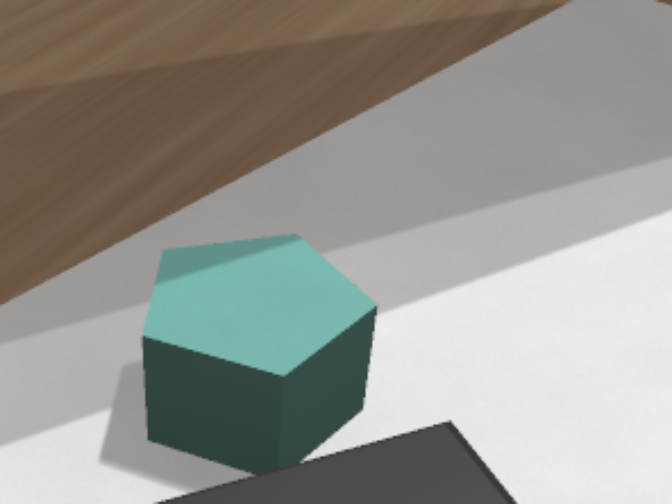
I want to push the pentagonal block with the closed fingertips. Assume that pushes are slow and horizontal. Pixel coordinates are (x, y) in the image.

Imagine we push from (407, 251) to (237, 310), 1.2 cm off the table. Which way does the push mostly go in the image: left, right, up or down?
left

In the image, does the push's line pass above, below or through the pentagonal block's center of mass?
Above it

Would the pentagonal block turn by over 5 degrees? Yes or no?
Yes
